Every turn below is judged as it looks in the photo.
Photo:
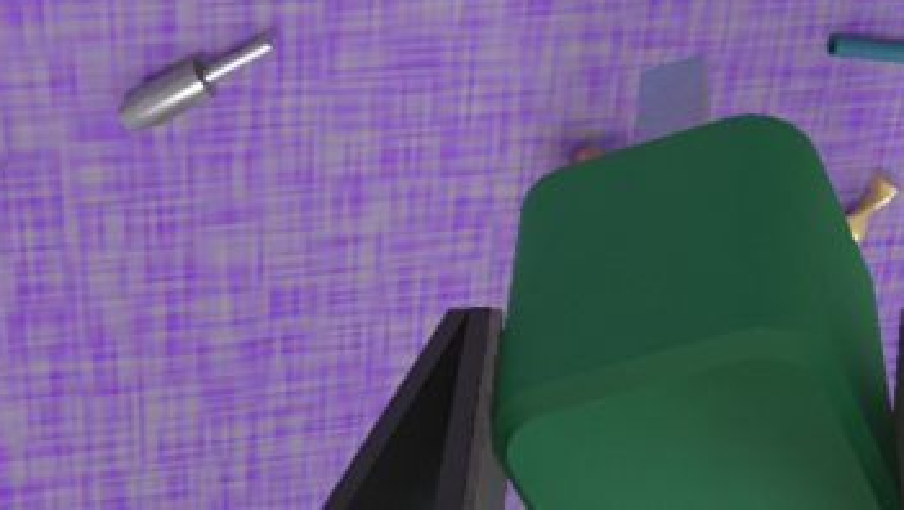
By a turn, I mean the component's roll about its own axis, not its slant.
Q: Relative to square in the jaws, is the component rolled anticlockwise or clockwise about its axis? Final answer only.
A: anticlockwise
